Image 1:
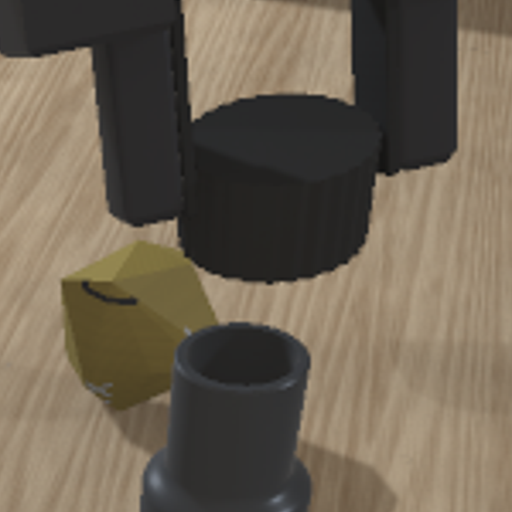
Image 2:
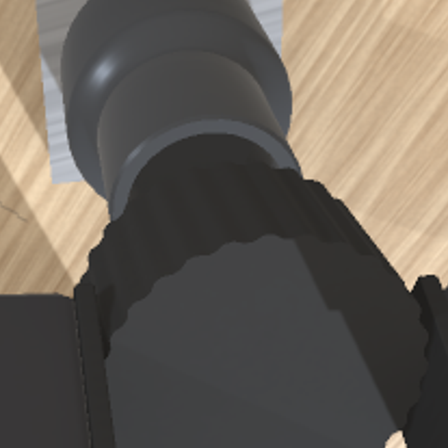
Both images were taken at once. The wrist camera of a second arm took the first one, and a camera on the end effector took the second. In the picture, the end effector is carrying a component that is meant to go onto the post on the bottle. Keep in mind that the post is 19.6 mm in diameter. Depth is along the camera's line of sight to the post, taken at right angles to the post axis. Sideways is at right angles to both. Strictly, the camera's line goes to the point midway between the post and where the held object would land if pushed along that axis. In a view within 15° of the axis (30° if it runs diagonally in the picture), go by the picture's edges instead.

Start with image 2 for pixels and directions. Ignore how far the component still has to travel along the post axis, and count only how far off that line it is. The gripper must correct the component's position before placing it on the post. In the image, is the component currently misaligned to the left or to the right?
To the left

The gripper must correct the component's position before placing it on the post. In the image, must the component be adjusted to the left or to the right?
To the right

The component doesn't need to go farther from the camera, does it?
Yes, it does.

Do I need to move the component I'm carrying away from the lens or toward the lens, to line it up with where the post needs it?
I need to move it away from the lens.

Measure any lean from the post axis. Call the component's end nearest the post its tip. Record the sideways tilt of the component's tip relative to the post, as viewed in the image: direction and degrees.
Left, 4.1°

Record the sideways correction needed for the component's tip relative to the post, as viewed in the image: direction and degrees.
Right, 4.1°
